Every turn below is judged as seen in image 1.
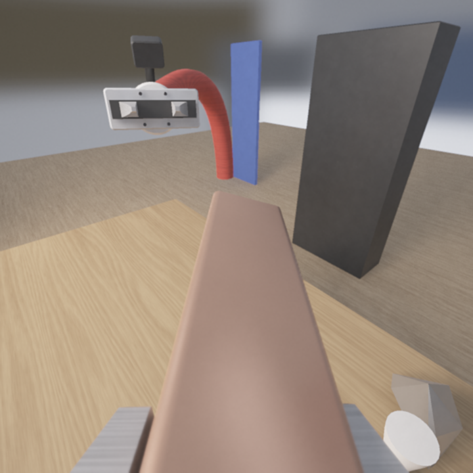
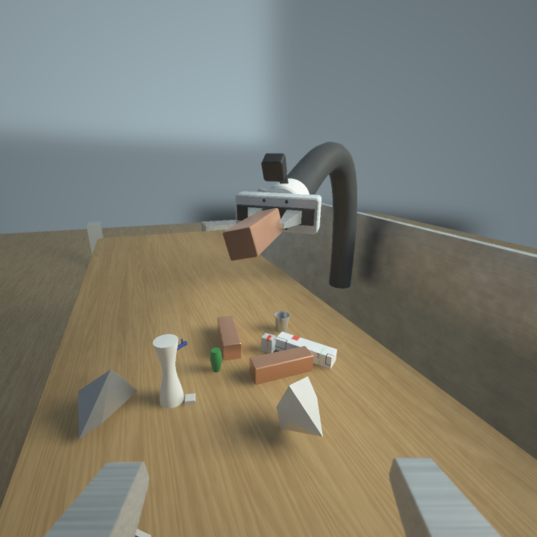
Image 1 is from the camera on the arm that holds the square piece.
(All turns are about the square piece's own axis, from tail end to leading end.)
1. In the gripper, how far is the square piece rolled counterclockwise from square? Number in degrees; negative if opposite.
-15

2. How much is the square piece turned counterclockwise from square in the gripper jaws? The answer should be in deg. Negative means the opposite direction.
-15
